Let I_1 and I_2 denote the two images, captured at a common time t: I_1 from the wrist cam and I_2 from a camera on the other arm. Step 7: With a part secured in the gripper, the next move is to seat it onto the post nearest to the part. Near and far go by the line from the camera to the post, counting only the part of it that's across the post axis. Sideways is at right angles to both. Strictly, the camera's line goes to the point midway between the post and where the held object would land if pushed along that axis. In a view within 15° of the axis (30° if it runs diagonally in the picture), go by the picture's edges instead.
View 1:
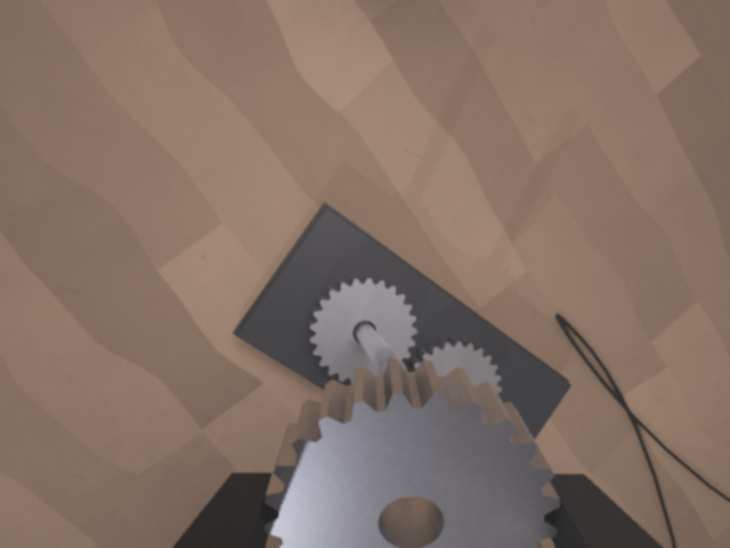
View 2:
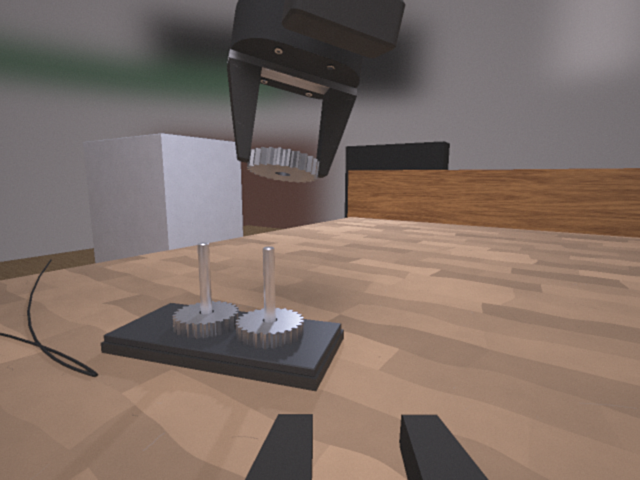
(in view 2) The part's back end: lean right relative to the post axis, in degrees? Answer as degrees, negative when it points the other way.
8.1
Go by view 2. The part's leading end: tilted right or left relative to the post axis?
left
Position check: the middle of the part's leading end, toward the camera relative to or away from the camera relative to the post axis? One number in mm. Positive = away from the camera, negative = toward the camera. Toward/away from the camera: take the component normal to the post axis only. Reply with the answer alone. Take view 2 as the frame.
3.6
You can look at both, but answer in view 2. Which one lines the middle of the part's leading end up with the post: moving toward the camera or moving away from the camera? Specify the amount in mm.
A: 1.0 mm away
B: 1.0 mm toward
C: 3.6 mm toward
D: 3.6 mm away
C
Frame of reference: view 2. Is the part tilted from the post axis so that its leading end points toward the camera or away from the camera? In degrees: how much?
toward, 12.0°
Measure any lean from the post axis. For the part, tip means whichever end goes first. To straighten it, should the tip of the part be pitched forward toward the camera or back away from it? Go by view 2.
The tip should be pitched back away from the camera.
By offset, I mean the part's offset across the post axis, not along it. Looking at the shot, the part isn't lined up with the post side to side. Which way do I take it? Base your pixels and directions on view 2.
Left
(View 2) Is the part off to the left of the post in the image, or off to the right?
It's off to the right.
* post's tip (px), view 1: [394, 373]
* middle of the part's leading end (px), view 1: [405, 474]
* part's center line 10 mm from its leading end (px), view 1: [411, 521]
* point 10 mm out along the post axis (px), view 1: [403, 385]
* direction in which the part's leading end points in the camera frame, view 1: [0.00, -0.27, 0.96]
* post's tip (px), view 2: [268, 247]
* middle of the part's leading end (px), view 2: [282, 173]
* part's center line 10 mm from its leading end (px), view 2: [284, 159]
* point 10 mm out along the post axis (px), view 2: [268, 232]
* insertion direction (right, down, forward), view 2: [-0.01, 0.99, 0.17]
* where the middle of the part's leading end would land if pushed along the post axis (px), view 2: [283, 246]
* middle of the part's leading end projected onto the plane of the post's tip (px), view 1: [360, 379]
